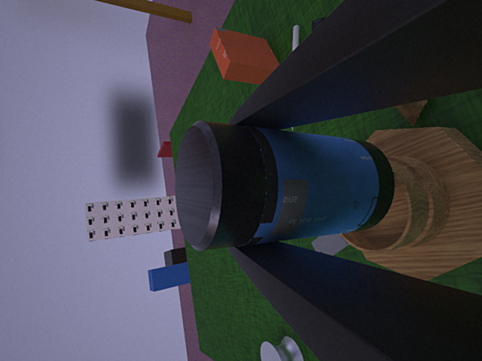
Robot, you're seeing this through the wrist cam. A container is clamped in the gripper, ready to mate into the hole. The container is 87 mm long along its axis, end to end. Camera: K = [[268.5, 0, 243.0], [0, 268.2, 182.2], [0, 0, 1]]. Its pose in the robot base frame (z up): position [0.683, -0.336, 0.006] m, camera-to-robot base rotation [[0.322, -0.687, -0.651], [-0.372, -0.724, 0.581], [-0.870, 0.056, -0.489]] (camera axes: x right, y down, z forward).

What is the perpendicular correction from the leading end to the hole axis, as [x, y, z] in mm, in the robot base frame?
[-18.1, -2.3, 0.0]

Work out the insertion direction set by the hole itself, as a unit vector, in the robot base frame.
[0.00, 0.00, -1.00]

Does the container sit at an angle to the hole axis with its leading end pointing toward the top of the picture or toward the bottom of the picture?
down

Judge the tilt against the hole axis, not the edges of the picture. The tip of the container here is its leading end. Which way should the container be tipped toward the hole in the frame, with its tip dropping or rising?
rising

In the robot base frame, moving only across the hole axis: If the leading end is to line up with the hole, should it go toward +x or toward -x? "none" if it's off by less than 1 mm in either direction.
-x

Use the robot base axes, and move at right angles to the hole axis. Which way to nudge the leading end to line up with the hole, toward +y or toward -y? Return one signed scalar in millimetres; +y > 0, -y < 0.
-2.3

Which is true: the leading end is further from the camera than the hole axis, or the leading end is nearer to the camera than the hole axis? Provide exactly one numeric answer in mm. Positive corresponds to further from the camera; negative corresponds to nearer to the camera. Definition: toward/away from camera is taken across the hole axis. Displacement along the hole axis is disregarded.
-13.5

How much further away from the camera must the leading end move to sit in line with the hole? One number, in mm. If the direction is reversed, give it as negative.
+13.5

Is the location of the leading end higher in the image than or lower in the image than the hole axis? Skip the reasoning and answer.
higher

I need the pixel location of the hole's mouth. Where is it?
[363, 206]

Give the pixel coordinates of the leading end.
[353, 185]

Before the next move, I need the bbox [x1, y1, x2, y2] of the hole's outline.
[330, 163, 408, 250]

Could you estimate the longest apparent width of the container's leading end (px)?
83

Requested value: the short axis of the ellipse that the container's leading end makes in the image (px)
70

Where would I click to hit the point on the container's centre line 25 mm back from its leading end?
[317, 185]

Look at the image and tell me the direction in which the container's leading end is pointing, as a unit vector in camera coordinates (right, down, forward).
[0.88, 0.00, 0.48]

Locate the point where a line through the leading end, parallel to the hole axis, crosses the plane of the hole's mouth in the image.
[381, 182]
